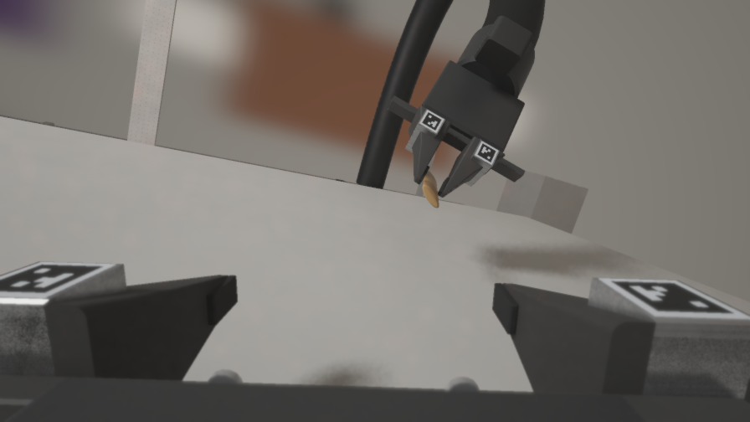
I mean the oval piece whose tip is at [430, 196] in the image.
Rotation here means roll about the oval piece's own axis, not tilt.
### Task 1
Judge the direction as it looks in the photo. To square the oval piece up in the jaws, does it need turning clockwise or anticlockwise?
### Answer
anticlockwise
